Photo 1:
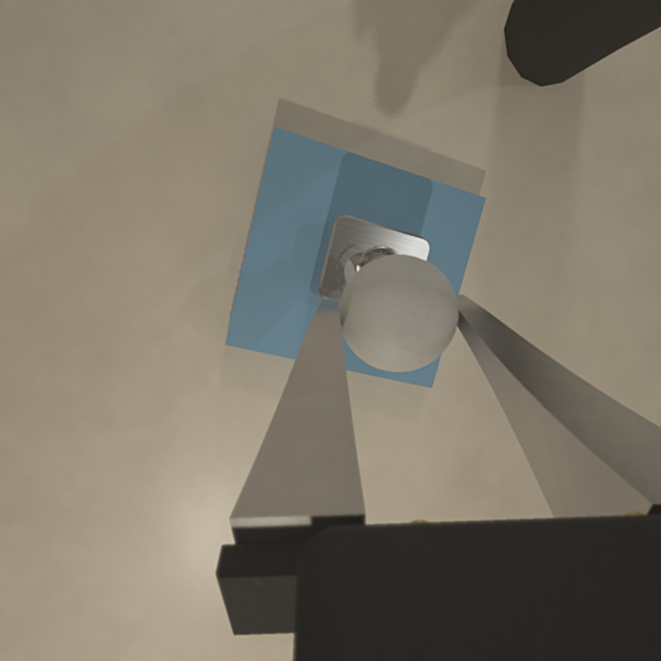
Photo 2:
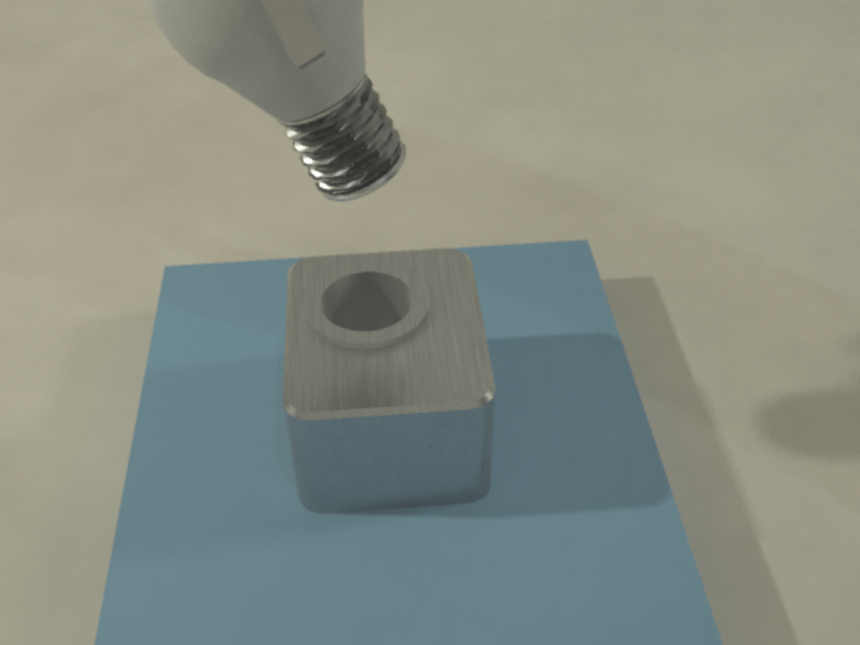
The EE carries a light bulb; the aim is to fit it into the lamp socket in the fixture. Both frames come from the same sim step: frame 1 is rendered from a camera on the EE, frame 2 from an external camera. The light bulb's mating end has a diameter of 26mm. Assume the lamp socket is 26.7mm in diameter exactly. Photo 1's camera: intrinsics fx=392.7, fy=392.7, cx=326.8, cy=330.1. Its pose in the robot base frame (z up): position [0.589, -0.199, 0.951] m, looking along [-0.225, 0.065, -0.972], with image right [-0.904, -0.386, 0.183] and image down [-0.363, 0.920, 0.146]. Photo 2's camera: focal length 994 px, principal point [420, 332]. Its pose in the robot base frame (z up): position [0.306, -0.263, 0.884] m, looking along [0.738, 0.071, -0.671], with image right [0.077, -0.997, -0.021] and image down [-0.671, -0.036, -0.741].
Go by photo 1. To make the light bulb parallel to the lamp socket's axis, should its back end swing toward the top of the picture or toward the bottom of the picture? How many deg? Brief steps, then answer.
Leading end at [379, 267]
50 mm back along its center line: [394, 306]
If it were straight, that would be at [415, 266]
The difference has a component of 40.7 px toward the bottom of the picture
At about 2.3 px/mm, that's 40.7 / 2.3 = 17.7 mm
Its back end leans asin(17.7 / 50) = 21° that way, so its leading end points toward the top of the picture
Final answer: 21° up
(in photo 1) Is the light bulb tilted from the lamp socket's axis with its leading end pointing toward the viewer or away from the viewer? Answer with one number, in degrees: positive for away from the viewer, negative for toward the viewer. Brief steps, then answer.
Leading end at [379, 267]
50 mm back along its center line: [394, 306]
If it were straight, that would be at [415, 266]
The difference has a component of 17.2 px toward the viewer
At about 2.17 px/mm, that's 17.2 / 2.17 = 7.9 mm
Its back end leans asin(7.9 / 50) = 9° that way, so its leading end points away from the viewer
Final answer: 9
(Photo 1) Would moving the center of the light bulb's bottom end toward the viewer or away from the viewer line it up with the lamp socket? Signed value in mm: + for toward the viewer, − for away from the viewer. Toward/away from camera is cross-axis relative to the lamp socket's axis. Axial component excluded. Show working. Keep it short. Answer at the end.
Photo 1: leading end at [379, 267], lamp socket at [364, 272]
Photo 2: leading end at [364, 172], lamp socket at [366, 300]
Let g be the gap along the axis, d the offset away from photo 1's camera, and s the offset downward in photo 1
s ≈ -2.7 mm
In photo 1 it looks 8.6 mm out along the axis: 0.27 g + 0.96 d + 0.02 s = 8.6
In photo 2 it looks 33.6 mm out along the axis: 0.76 g - 0.62 d - 0.16 s = 33.6
Solving: g = 41.5 mm, d = -2.7 mm
Final answer: -2.7
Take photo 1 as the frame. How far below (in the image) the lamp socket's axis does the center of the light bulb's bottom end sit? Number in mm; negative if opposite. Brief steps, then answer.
Leading end at [379, 267], lamp socket at [364, 272]
Gap along the axis ≈ 41.3 mm
Pushed straight in, it lands at [360, 268]
Its miss has a component of 4.1 px toward the top of the picture
Scale that way ≈ 1.54 px/mm
Offset = 4.1 / 1.54 = 2.7 mm
Final answer: -2.7
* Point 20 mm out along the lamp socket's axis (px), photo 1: [373, 272]
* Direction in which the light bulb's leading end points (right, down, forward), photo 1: [-0.02, -0.49, 0.87]
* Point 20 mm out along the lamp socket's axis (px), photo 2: [362, 245]
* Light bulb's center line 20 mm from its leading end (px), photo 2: [329, 109]
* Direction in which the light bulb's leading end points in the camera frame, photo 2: [0.41, 0.70, 0.59]
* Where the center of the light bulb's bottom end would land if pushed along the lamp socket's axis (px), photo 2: [372, 292]
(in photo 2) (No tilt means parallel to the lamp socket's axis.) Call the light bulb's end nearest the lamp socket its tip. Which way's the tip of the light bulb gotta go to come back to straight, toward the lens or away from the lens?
Away
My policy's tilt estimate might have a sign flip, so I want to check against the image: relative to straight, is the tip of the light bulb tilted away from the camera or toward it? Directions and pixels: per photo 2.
The tip is tilted toward the camera.
